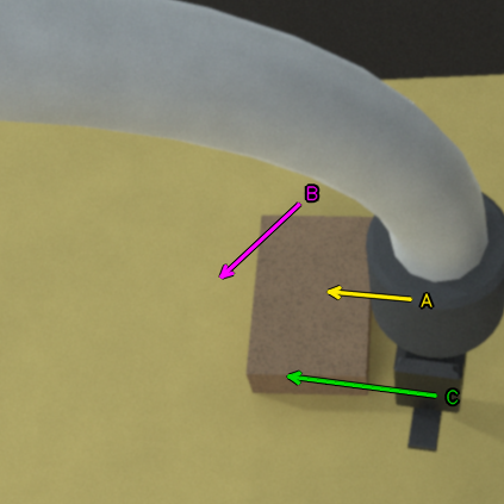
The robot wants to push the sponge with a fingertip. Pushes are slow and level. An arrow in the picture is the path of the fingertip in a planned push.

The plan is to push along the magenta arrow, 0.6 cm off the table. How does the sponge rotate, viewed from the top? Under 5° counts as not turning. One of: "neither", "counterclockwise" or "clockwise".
counterclockwise
